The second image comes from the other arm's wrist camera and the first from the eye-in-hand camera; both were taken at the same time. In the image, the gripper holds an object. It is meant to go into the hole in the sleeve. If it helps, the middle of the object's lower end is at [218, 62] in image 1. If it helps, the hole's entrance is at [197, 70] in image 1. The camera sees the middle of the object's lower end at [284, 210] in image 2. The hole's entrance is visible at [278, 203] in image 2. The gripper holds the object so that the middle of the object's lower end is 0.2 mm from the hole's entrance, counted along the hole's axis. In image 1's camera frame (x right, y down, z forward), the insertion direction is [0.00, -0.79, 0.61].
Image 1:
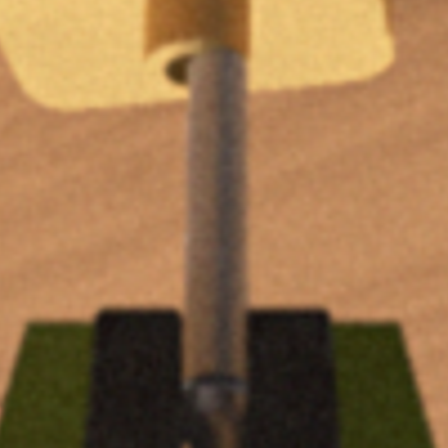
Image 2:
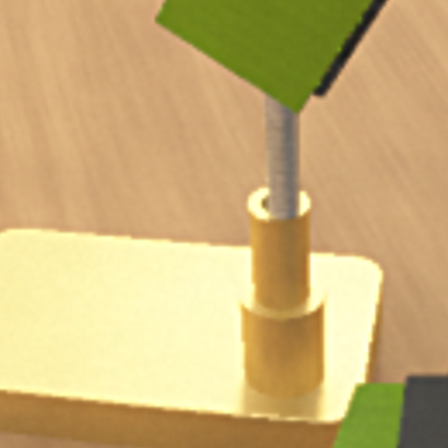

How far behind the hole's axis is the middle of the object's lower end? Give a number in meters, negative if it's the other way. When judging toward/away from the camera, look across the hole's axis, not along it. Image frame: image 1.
-0.0015

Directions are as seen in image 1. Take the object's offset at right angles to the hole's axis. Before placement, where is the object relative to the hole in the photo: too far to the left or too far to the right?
It's too far to the right.
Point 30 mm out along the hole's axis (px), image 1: [193, 434]
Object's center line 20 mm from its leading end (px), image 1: [216, 296]
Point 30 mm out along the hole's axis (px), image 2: [274, 19]
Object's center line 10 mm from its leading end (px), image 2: [282, 152]
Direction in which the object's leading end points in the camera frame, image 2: [-0.07, 0.86, 0.50]
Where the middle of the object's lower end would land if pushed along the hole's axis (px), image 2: [284, 211]
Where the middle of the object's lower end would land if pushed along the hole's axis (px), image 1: [218, 61]
